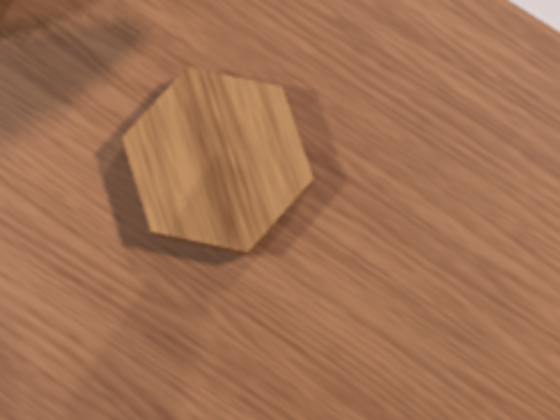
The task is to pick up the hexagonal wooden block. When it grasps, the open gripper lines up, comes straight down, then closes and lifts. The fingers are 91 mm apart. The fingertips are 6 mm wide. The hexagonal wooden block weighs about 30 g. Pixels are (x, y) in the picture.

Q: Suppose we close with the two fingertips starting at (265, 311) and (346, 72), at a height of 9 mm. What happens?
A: A finger catches its edge, and pushes it aside.
